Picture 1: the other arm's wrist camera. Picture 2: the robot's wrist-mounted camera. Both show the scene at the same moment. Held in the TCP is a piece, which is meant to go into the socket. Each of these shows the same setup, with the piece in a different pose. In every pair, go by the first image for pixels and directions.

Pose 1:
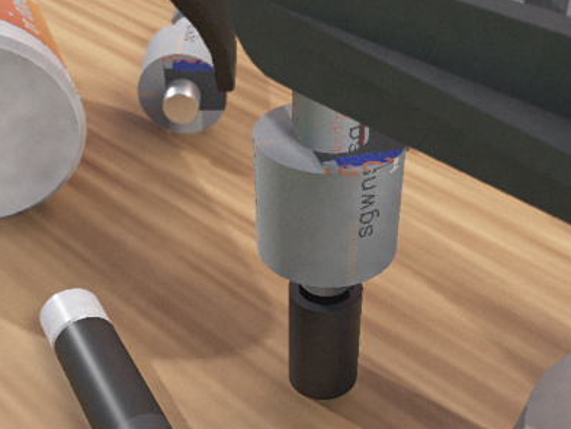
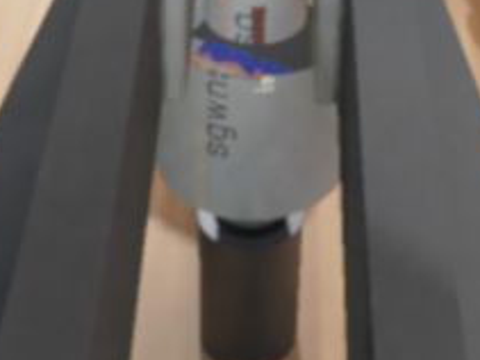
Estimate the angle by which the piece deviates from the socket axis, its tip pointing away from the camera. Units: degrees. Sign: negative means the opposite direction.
0
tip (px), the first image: [326, 280]
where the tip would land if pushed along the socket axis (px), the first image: [325, 287]

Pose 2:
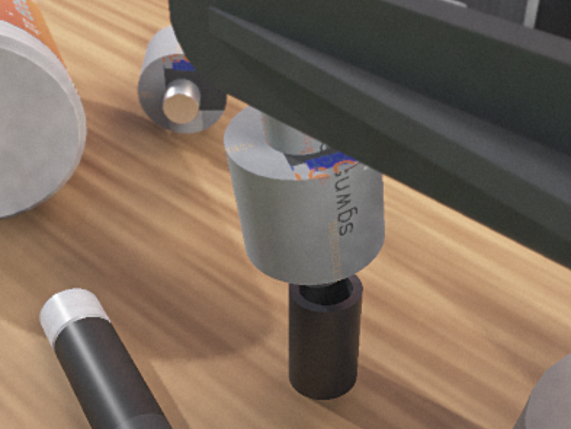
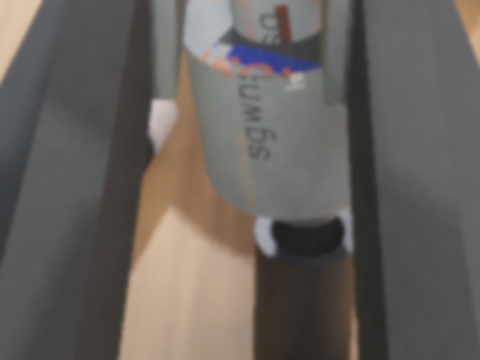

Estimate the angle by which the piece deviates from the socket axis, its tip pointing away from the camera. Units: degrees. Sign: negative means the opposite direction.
+6
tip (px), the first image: [319, 269]
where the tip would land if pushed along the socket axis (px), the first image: [318, 283]

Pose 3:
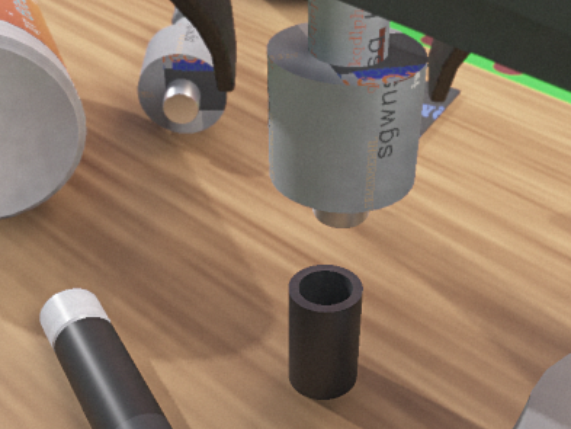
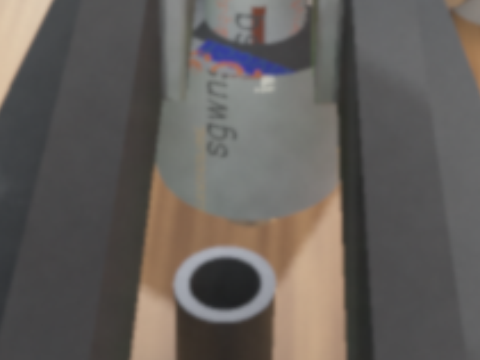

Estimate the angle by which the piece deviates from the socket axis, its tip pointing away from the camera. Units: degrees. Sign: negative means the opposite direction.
0
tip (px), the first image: [340, 213]
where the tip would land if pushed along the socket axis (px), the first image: [338, 279]

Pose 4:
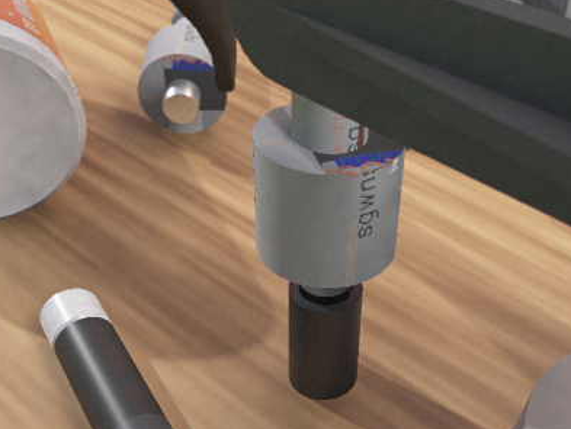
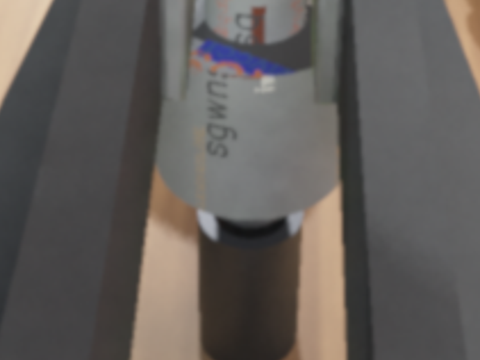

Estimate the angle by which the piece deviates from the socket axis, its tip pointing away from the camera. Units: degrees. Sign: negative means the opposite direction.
0
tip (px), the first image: [325, 280]
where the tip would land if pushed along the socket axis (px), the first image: [325, 287]

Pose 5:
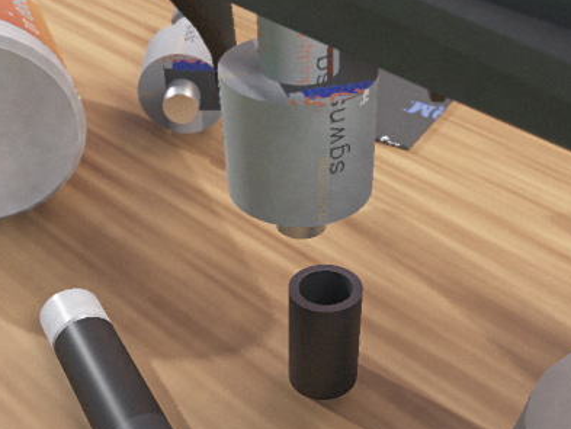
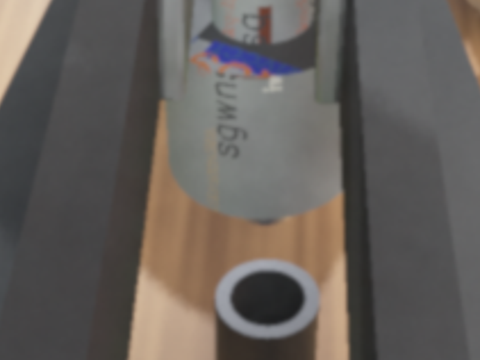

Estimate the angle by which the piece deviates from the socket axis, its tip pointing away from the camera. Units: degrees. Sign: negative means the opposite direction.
+2
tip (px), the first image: [301, 223]
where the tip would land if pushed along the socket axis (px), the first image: [301, 275]

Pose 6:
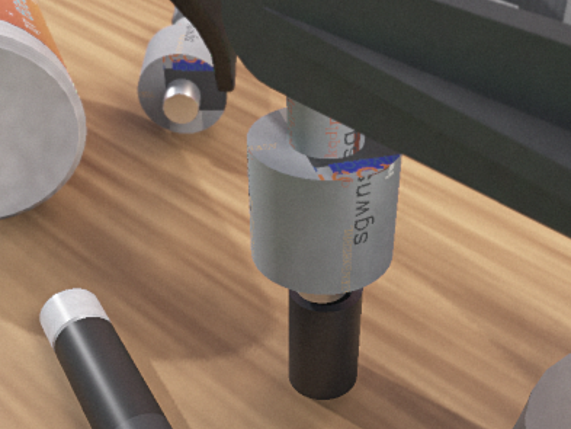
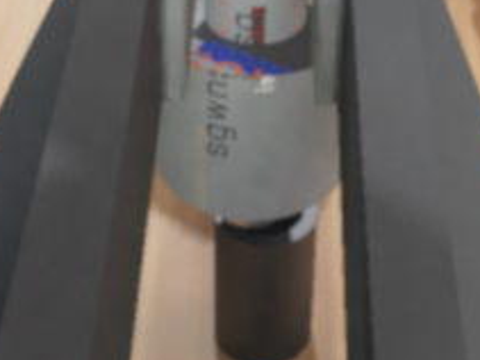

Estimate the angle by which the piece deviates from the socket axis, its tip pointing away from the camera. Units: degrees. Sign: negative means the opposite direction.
0
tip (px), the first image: [321, 286]
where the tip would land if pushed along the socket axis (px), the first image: [321, 294]
